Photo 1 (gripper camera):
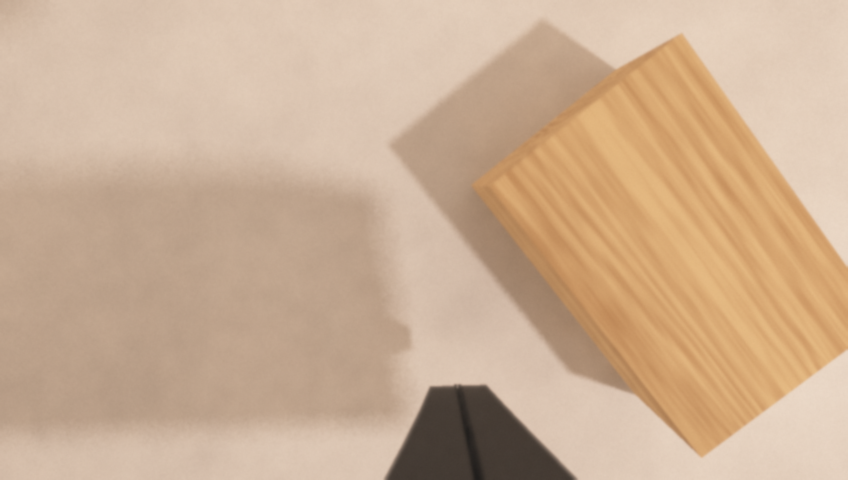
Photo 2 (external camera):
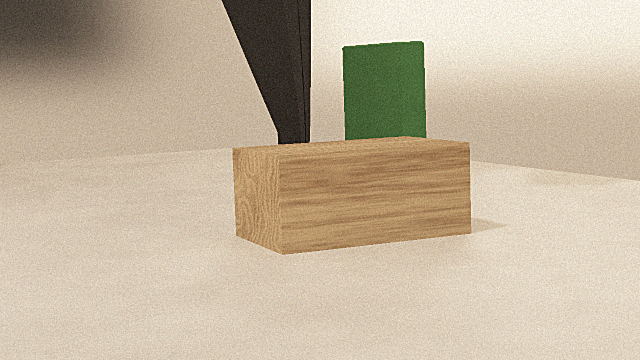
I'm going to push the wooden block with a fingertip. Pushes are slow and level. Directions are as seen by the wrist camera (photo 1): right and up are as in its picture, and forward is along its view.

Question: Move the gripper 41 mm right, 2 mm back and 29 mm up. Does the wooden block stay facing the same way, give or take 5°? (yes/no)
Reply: yes
